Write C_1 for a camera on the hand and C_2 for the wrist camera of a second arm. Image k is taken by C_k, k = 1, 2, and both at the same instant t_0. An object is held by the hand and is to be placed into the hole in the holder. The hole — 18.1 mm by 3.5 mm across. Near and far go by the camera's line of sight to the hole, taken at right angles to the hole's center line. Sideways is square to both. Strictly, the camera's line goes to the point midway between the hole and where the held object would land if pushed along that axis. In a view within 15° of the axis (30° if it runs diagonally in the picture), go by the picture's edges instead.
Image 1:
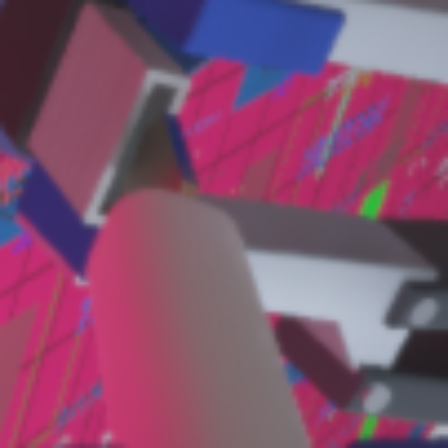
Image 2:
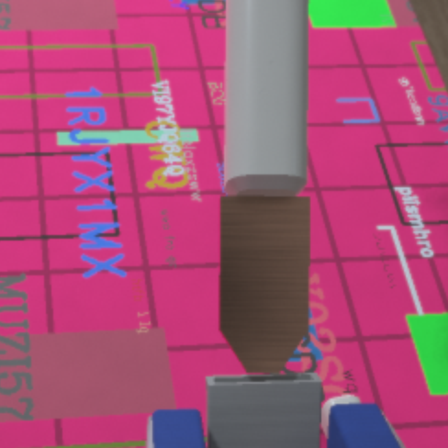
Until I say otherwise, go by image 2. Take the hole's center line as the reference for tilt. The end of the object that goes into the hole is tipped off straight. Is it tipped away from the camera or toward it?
toward
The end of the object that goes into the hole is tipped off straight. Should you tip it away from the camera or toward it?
away
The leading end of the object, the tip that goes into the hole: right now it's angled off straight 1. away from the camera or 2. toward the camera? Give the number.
2
